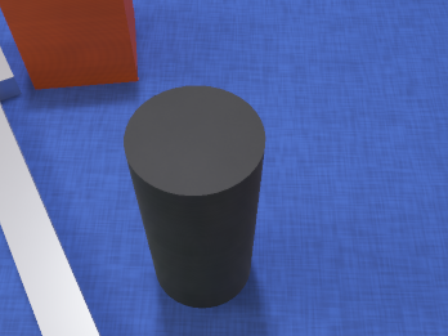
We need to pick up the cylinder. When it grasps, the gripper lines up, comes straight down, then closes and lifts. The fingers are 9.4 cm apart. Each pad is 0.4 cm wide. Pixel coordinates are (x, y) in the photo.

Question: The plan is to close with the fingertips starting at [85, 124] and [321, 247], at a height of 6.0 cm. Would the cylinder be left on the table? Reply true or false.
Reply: false
